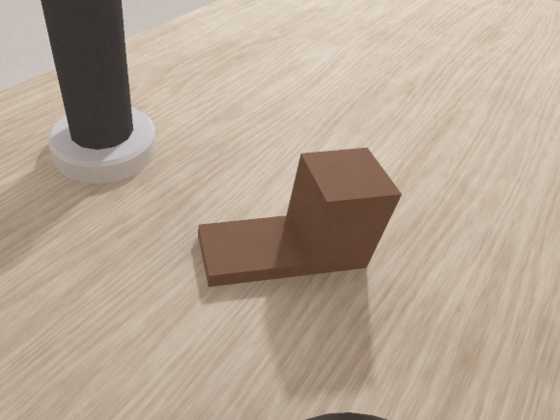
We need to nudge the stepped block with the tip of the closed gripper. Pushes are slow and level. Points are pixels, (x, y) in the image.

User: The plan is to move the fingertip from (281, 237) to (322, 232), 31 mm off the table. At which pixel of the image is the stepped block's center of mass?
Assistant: (316, 220)

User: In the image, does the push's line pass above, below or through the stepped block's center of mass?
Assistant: Below it

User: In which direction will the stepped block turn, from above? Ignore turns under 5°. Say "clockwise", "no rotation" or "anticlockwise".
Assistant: anticlockwise
